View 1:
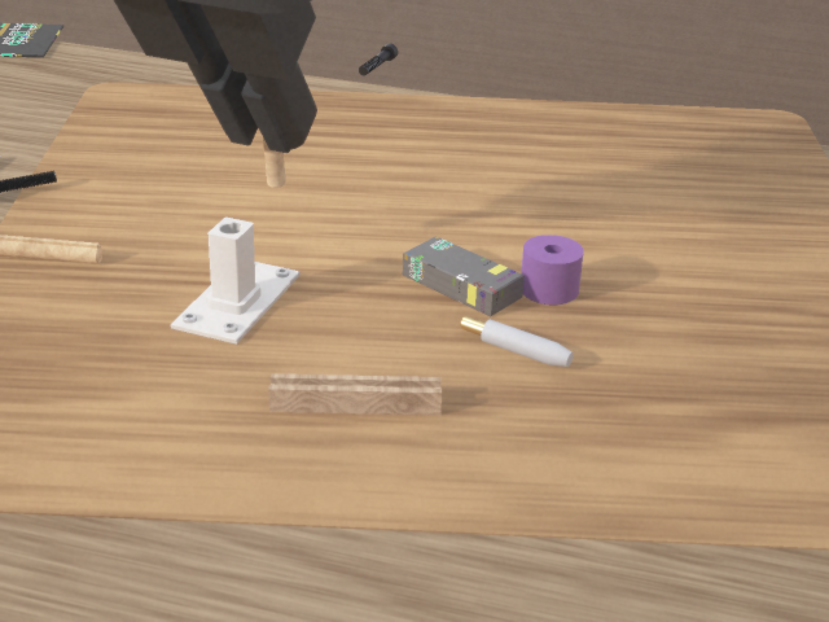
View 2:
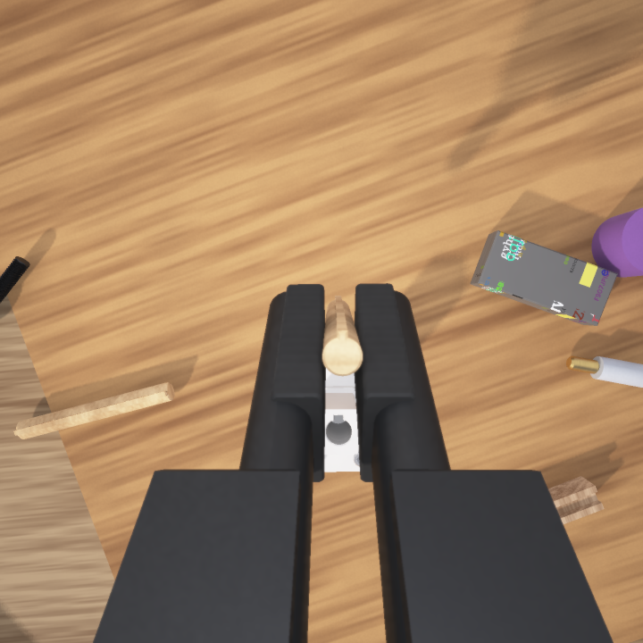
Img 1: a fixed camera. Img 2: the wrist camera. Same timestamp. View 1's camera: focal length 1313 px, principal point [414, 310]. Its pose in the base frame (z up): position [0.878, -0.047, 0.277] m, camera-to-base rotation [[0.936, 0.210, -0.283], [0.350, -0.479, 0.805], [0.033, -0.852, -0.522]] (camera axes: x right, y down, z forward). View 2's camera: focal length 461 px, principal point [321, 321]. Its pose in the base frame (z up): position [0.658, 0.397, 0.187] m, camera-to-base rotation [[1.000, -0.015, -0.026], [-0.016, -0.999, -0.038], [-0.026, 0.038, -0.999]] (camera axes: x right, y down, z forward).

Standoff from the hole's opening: 1.5 mm
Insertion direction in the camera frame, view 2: [0.03, -0.04, 1.00]
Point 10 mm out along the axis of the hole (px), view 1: [229, 205]

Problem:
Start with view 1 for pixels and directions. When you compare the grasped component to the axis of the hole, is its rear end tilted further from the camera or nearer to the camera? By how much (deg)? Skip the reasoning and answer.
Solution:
6° nearer

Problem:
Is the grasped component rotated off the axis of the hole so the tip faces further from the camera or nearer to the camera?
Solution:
Further
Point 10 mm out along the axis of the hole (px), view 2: [339, 440]
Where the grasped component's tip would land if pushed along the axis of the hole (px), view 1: [276, 186]

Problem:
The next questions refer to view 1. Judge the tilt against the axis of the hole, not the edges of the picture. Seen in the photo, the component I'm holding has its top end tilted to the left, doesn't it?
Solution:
Yes

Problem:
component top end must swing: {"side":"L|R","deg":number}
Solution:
{"side":"R","deg":3}
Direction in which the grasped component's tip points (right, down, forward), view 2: [0.02, -0.16, 0.99]
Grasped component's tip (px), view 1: [276, 183]
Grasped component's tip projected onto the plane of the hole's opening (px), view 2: [338, 310]
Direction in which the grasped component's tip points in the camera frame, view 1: [0.01, 0.79, 0.62]
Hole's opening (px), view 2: [338, 432]
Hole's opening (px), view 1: [230, 228]
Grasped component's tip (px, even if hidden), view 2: [338, 310]
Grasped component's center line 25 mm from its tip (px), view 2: [339, 323]

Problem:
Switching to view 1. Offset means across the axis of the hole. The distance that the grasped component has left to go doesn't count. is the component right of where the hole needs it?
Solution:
yes
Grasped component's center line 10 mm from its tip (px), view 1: [274, 162]

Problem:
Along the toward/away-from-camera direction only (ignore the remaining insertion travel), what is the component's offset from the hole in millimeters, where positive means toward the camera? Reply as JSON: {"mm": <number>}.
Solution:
{"mm": -35.7}

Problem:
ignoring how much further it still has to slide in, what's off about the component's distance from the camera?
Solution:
it's too far
